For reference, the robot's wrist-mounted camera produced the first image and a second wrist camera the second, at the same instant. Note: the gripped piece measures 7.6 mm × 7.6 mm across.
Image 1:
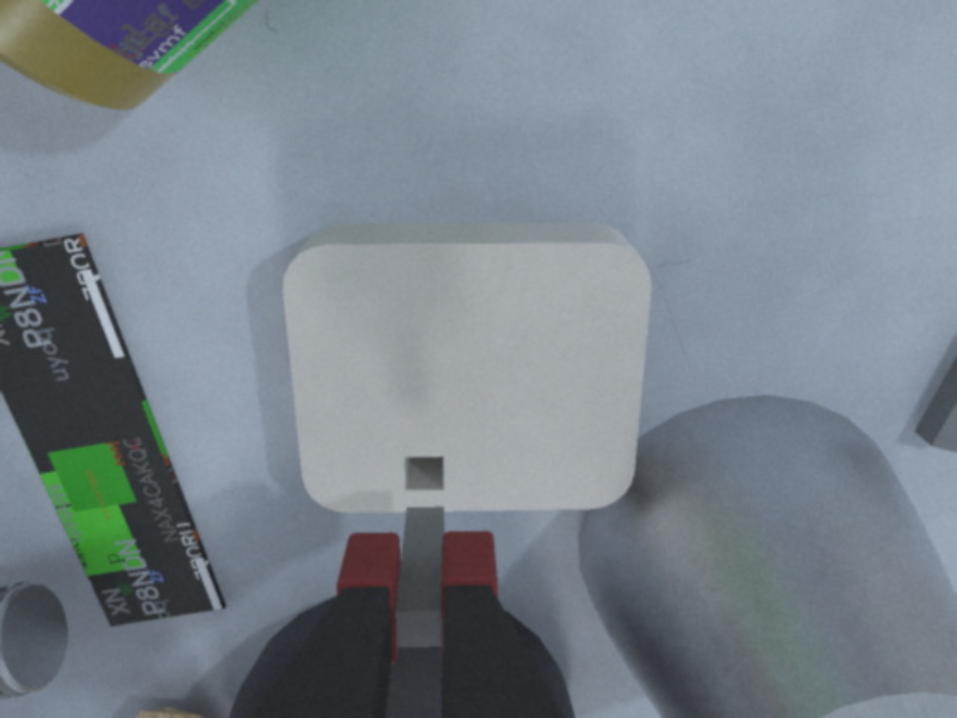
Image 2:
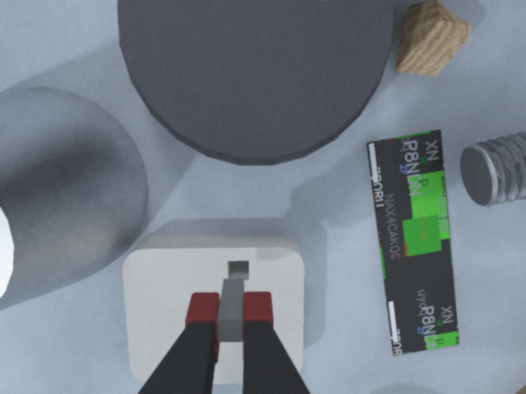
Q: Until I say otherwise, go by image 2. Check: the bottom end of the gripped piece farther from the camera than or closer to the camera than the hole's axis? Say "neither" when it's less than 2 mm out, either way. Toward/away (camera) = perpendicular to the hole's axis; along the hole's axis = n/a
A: neither
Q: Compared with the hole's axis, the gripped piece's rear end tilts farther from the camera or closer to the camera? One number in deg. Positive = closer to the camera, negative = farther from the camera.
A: 0
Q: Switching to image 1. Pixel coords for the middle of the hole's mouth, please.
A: (424, 474)
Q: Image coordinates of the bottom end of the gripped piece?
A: (425, 522)
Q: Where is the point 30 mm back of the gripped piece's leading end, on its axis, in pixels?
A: (419, 627)
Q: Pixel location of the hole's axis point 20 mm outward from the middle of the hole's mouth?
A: (420, 526)
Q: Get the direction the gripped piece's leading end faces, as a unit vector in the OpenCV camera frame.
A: [-0.03, -0.39, 0.92]
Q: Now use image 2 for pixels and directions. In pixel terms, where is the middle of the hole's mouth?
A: (238, 270)
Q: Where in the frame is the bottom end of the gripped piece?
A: (234, 288)
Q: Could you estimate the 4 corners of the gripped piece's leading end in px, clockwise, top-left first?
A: (223, 278), (244, 278), (244, 297), (224, 297)
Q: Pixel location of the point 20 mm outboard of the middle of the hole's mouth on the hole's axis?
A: (236, 291)
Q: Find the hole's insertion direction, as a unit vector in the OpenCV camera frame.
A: [-0.03, -0.21, 0.98]
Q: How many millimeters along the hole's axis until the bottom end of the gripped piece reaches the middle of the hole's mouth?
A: 18 mm
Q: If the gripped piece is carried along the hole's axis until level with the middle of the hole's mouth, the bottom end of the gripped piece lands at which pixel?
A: (235, 269)
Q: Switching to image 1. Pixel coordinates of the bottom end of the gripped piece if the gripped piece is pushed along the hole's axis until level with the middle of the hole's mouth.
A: (428, 475)
